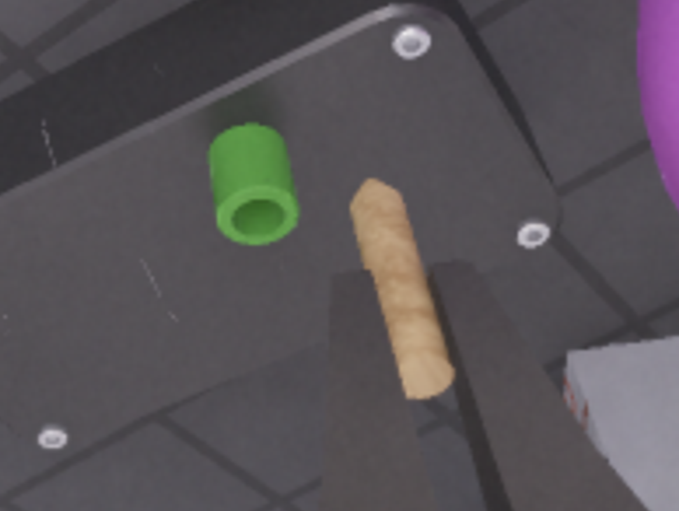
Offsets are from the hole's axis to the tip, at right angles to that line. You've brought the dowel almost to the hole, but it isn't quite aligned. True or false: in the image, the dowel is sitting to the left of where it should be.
False
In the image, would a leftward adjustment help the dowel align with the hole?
Yes
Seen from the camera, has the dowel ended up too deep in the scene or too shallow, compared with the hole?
Too shallow
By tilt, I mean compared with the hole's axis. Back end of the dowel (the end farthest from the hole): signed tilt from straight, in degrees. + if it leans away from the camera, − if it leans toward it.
-5°
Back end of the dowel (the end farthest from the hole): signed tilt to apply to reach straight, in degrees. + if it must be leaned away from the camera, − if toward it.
5°
